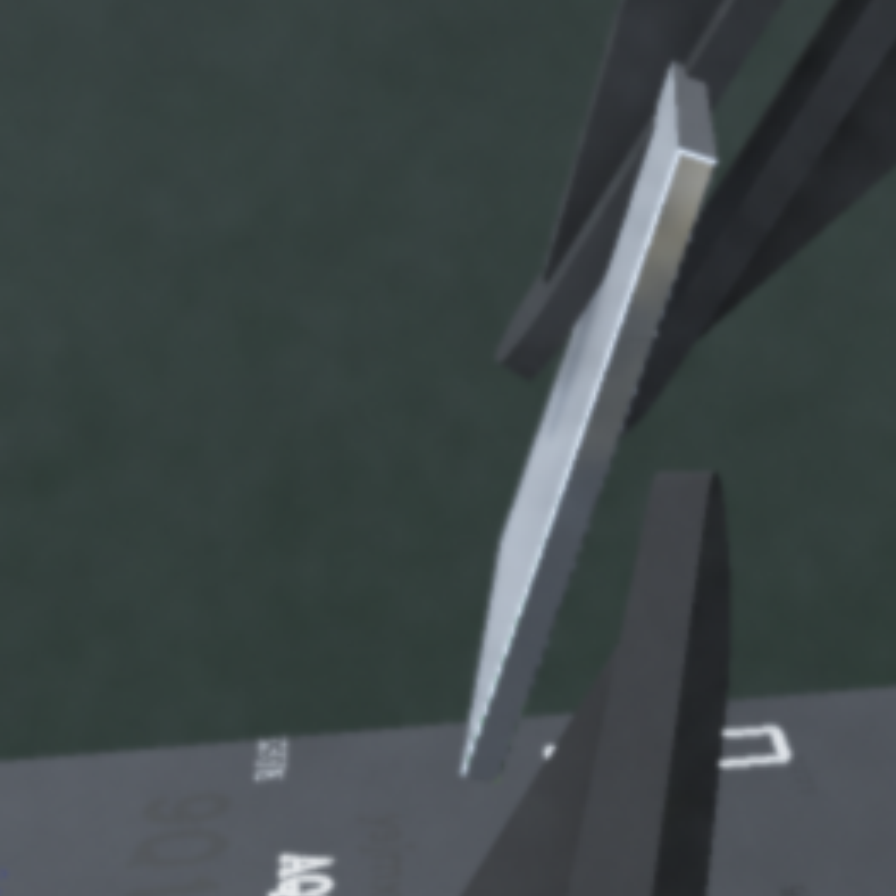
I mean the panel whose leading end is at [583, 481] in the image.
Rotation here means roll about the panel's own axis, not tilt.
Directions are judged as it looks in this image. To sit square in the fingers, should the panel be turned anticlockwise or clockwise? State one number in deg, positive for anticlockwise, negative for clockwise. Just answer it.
-15
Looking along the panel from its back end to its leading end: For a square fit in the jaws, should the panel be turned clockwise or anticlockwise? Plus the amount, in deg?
Anticlockwise, 15°
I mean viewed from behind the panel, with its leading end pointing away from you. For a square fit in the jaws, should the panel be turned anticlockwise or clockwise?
Anticlockwise
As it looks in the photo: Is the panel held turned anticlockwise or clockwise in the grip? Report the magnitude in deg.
Anticlockwise, 15°
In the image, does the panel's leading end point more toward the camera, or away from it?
Toward
